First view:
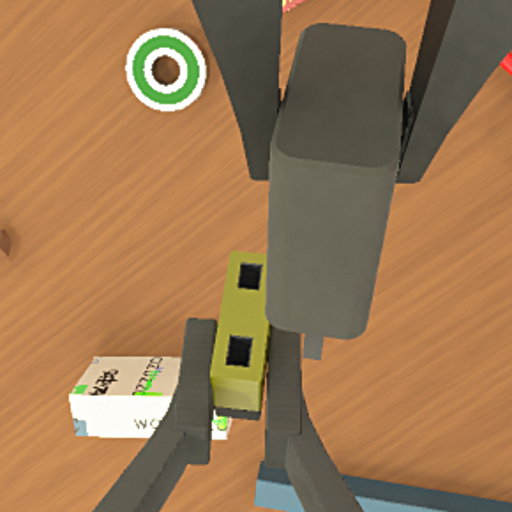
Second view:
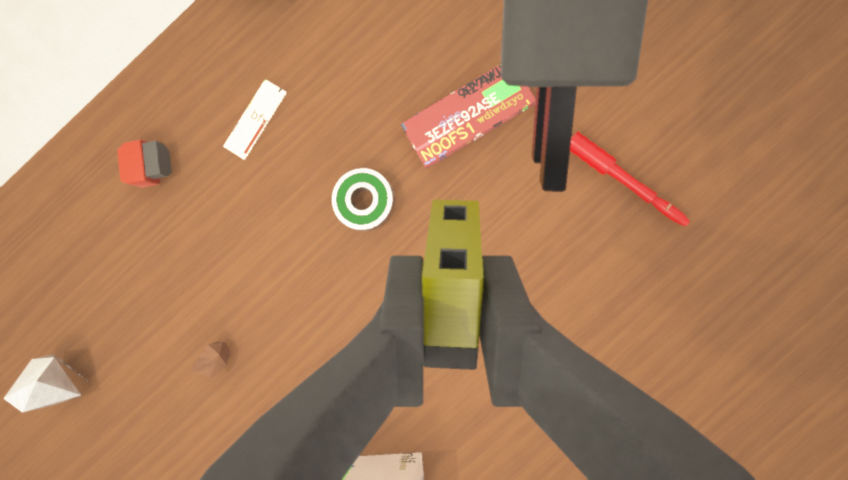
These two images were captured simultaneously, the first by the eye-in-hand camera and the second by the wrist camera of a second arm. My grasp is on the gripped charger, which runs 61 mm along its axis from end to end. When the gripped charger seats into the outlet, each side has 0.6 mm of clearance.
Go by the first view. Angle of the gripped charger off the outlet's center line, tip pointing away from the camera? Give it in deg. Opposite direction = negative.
-9
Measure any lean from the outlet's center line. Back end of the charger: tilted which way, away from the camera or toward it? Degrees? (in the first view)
Away from the camera, 9°
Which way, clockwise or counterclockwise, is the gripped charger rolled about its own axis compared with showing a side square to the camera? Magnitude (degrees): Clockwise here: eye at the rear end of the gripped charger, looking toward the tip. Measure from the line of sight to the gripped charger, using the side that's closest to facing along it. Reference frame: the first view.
Clockwise, 2 degrees
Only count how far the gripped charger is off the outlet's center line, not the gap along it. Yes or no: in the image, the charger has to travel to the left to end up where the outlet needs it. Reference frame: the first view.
Yes
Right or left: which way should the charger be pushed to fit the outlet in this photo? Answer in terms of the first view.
It should be pushed to the left.
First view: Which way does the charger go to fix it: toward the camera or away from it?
Away from the camera, 8 mm.
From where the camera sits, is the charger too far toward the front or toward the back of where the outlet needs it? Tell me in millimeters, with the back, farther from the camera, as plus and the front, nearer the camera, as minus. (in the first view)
-8 mm
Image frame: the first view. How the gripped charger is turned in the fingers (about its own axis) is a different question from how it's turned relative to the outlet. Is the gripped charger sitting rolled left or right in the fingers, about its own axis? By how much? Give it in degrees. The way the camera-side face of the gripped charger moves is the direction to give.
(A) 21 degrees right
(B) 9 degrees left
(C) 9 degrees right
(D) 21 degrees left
B
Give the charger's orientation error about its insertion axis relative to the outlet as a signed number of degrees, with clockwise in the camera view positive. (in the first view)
4°
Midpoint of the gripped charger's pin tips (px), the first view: [319, 308]
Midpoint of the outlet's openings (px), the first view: [244, 312]
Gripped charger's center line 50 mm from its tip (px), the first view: [339, 135]
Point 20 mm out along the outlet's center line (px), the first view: [244, 270]
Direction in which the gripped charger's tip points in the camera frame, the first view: [-0.02, 0.72, 0.70]
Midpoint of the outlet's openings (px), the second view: [454, 233]
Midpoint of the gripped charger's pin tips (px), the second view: [546, 172]
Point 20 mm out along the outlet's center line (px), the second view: [456, 154]
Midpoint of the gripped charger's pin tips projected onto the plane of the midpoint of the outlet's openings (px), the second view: [535, 253]
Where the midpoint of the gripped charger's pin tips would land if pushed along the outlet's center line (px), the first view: [313, 347]
